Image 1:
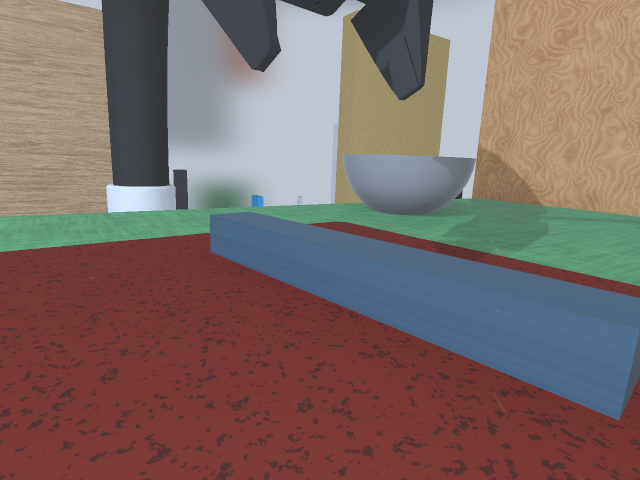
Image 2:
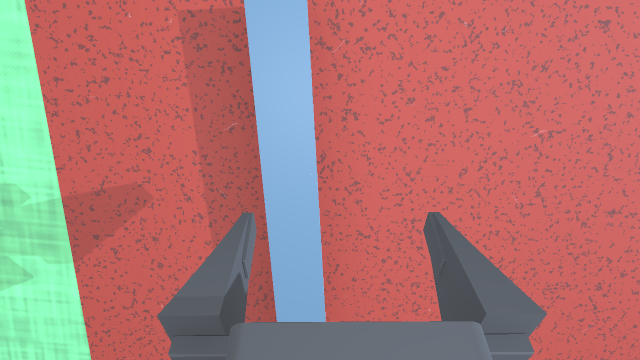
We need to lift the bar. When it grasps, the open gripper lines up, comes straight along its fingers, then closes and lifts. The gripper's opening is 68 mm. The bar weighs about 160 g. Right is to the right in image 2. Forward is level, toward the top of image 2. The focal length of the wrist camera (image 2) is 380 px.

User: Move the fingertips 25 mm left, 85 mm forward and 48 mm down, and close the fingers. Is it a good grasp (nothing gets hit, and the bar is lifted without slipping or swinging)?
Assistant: No.
